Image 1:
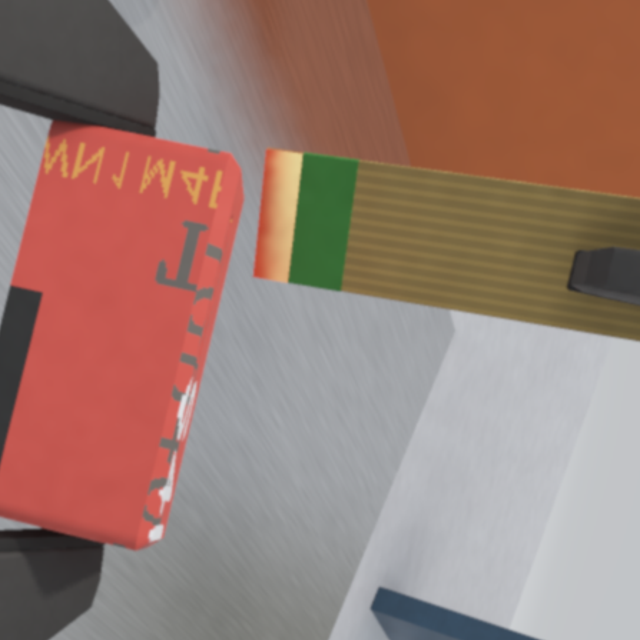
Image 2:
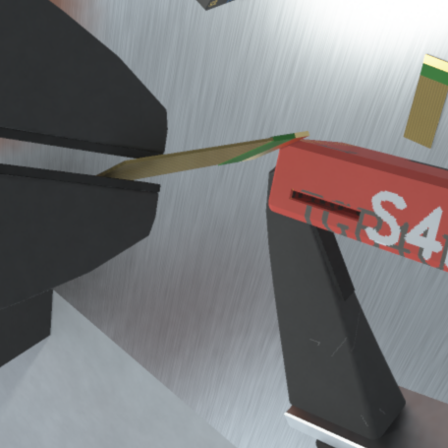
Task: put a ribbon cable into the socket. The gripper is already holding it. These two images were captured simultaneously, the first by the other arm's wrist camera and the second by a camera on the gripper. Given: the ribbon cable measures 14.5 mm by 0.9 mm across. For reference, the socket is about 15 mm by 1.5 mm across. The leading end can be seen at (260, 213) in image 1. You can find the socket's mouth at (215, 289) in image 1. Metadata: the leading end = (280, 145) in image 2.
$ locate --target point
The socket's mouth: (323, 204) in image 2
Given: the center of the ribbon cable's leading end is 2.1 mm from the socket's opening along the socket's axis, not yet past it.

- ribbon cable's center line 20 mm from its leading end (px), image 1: (444, 241)
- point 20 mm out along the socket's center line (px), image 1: (409, 331)
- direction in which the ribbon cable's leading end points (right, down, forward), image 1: [-0.94, -0.19, 0.28]
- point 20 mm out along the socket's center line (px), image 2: (254, 205)
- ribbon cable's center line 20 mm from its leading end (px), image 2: (204, 158)
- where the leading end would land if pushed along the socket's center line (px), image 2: (286, 146)
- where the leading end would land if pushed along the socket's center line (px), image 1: (241, 209)
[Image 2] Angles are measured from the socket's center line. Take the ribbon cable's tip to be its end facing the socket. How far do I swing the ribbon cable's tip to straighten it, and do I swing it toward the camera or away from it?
3°, away from the camera
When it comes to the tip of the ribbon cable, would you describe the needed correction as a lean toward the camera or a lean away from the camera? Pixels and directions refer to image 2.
Away
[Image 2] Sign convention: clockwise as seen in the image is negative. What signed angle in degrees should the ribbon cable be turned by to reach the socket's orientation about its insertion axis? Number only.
-30
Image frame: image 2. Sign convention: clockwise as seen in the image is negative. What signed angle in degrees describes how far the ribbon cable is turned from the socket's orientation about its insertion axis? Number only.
30
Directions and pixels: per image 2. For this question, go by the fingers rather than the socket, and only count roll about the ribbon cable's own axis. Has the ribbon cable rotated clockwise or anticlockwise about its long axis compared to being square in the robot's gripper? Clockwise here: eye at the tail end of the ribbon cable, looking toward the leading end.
anticlockwise
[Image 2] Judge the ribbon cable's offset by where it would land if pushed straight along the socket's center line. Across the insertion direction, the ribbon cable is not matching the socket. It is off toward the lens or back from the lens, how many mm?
Back from the lens, 9 mm.
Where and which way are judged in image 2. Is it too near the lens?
No
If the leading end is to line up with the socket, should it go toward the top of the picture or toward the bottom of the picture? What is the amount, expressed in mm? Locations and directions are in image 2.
down, 11 mm
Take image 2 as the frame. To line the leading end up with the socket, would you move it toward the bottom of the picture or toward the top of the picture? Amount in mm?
down, 11 mm
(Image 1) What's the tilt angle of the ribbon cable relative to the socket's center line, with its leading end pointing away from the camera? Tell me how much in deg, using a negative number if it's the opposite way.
9
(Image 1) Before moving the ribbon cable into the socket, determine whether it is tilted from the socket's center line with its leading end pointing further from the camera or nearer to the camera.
further
